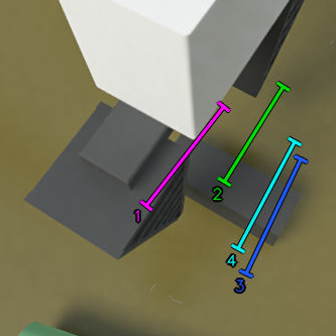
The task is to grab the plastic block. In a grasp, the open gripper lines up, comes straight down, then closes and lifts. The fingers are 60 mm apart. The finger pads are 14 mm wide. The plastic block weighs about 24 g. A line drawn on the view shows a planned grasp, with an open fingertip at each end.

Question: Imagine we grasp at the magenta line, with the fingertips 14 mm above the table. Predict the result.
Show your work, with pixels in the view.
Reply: Open fingertips: (146, 205) and (223, 106)
Way in: clear.
The fingers overlap it by 7 mm from their tips.
Width at the pads: 20 mm
Once gripped, the pads press on it head-on.
Weight: about 24 g
Center of mass: (228, 188), 25 mm horizontally from the middle of where it's gripped
The pads can hold that.
Answer: It's held firmly, and lifts cleanly.
